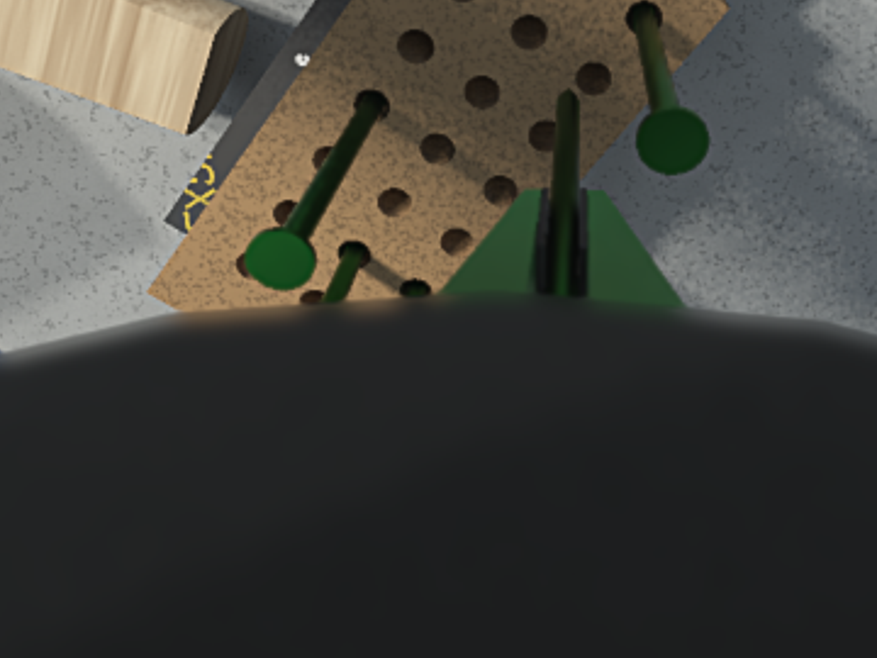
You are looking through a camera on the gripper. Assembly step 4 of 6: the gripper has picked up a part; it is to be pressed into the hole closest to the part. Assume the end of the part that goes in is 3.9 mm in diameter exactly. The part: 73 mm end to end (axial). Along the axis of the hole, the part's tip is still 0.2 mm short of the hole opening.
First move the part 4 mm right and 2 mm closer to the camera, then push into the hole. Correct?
Yes. It's already straight, so go ahead.
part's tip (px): (568, 89)
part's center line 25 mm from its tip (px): (566, 153)
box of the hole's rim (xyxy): [575, 61, 612, 95]
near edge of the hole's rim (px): (593, 61)
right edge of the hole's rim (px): (612, 78)
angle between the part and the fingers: 8 deg
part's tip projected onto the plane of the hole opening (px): (568, 89)
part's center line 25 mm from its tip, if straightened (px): (565, 153)
